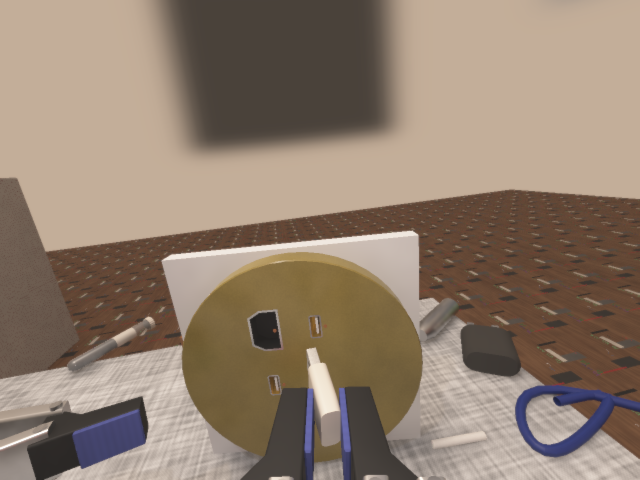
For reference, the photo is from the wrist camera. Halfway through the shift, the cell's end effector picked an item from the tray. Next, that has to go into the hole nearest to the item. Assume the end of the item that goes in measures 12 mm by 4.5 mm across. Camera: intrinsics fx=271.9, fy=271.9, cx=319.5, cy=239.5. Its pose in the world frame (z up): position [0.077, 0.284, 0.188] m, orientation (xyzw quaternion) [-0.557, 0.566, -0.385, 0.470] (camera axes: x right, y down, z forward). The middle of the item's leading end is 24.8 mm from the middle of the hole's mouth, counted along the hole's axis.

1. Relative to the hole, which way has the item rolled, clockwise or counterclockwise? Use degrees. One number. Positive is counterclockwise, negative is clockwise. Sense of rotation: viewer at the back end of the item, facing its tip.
-4.4
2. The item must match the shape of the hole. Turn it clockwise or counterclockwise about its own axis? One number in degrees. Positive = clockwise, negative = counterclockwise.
-4.4
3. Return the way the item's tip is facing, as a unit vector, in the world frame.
[0.95, 0.29, 0.14]
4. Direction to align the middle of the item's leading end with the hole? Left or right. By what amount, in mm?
1.4 mm right
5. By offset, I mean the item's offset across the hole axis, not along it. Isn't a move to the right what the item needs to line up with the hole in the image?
Yes
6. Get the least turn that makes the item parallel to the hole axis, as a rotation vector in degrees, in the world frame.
[0, 8, -13]
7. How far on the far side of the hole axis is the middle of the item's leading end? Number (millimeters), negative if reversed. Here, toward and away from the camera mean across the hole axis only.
0.5
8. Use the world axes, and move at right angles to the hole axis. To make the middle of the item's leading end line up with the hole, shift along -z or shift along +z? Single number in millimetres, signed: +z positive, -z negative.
0.3
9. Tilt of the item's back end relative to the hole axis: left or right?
Right
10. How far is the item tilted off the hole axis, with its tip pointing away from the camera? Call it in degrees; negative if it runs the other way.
-6.2
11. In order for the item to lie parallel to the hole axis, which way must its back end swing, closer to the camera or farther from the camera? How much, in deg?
6.2 deg closer
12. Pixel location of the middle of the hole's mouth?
[315, 326]
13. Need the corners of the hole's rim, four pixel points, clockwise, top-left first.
[309, 316], [319, 316], [321, 336], [312, 337]
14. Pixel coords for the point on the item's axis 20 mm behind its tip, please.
[322, 395]
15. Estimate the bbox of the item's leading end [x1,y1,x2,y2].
[306, 347, 316, 368]
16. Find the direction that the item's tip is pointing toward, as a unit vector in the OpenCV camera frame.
[-0.24, -0.36, 0.90]
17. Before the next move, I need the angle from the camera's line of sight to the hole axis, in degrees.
32.9
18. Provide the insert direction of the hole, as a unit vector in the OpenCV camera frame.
[0.00, -0.26, 0.96]
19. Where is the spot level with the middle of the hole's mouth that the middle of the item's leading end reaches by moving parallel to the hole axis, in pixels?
[312, 327]
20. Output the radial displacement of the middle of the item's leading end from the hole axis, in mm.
1.5
